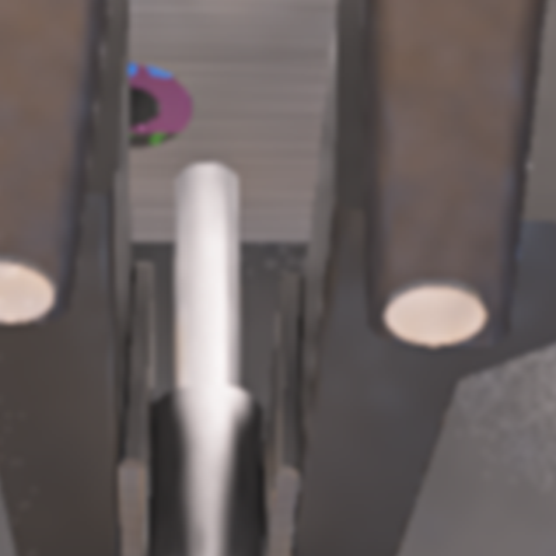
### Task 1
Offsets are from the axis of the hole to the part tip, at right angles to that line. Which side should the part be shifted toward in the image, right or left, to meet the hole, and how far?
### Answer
Left, 5 mm
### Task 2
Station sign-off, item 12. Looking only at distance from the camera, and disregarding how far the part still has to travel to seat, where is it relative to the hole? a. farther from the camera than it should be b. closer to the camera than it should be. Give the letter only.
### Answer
b
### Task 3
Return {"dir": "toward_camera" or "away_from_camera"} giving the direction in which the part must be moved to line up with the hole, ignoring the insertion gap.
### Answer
{"dir": "away_from_camera"}
